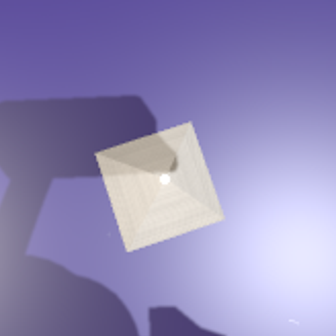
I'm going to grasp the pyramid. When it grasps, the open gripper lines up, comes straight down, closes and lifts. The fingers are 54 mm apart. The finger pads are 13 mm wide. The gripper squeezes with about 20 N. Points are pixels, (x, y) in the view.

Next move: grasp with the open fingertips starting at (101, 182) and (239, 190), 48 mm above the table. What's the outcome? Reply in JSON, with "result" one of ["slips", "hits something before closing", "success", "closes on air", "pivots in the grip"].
{"result": "closes on air"}
